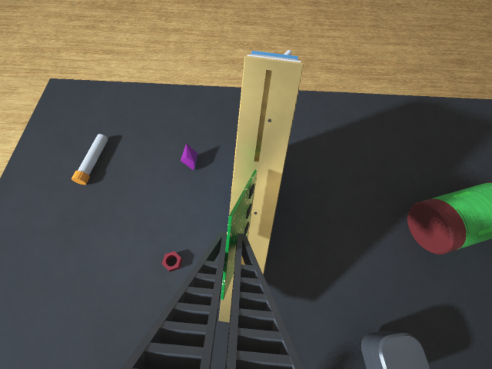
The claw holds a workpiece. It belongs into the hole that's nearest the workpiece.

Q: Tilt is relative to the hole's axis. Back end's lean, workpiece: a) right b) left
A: b
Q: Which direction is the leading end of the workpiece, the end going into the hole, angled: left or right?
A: right
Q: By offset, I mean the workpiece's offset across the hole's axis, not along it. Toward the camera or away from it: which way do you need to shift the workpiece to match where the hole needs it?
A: Away
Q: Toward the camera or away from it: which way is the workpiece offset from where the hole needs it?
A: Toward
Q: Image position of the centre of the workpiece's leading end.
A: (251, 205)
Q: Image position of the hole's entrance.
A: (249, 212)
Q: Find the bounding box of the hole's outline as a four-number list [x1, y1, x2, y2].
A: [243, 177, 256, 242]
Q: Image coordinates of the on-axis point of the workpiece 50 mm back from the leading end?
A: (229, 253)
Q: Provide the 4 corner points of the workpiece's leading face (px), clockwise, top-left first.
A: (254, 170), (257, 170), (247, 236), (245, 236)
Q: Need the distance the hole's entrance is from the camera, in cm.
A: 19.2 cm
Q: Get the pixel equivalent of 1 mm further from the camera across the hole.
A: 1.2
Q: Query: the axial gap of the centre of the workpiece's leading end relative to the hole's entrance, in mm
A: 7.2 mm
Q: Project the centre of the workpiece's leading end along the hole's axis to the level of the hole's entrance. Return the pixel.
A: (251, 200)
